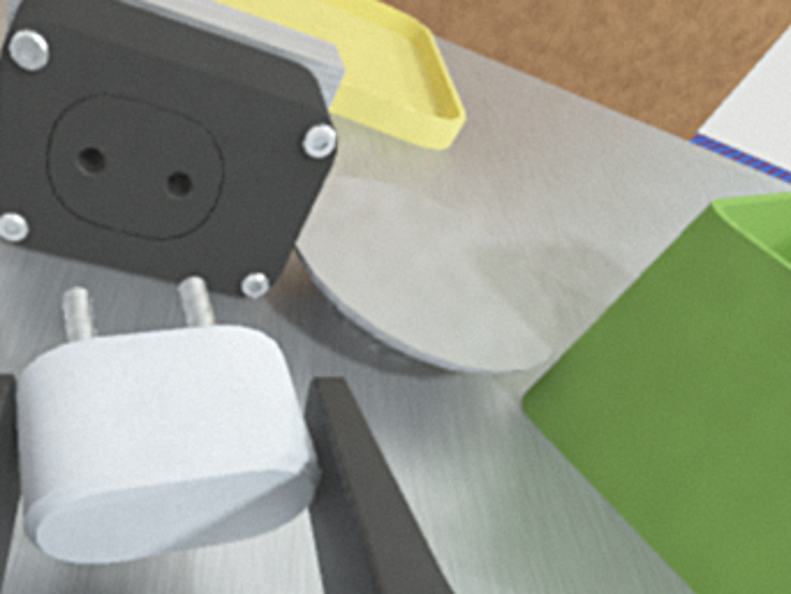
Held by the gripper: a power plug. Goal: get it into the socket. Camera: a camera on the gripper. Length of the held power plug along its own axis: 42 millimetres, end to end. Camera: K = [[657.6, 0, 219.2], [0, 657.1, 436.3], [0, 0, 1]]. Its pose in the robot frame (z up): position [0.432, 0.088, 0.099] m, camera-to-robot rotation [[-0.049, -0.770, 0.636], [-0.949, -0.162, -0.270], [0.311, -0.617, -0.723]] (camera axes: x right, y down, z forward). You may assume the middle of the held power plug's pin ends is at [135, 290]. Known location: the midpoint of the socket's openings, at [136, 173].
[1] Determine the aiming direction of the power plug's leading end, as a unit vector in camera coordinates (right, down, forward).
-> [-0.21, -0.82, 0.53]
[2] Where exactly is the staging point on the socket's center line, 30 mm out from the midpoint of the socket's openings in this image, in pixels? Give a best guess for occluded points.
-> [131, 257]
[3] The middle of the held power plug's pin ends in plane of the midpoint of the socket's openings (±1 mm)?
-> No
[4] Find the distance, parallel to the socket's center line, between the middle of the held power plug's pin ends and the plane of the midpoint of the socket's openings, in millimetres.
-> 45.4 mm
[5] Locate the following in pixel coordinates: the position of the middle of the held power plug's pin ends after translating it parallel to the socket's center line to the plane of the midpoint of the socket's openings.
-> [142, 153]
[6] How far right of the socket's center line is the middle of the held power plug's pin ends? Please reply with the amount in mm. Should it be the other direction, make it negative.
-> 1.0
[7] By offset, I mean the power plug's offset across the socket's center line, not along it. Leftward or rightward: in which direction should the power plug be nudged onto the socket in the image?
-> Leftward
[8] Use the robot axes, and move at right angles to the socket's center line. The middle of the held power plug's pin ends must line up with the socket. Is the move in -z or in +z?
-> -z
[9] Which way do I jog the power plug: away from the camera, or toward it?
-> away
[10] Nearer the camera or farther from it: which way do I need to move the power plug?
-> Farther from it.
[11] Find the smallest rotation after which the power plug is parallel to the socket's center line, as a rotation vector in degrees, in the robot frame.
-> [0, 4, -11]
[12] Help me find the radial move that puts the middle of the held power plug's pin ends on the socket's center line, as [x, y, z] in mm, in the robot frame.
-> [0.0, 0.2, -4.7]
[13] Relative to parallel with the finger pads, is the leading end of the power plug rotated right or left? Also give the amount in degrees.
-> 10° left
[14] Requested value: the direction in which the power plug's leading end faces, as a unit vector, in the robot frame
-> [0.98, 0.19, 0.06]
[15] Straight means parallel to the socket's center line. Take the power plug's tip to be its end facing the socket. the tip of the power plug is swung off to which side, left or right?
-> left
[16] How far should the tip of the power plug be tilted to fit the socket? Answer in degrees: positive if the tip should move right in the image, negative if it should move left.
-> +10°
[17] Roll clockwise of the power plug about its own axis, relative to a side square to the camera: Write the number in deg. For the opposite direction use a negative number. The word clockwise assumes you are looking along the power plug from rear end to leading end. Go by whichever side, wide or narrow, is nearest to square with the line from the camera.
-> 7
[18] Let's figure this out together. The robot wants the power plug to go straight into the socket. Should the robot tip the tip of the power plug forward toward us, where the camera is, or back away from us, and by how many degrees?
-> Back away from us, 5 degrees.
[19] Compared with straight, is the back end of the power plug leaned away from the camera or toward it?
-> Away from the camera
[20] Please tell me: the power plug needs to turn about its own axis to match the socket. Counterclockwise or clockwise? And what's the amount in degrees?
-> 14° clockwise
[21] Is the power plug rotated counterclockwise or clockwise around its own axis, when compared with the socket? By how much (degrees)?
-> 14° counterclockwise
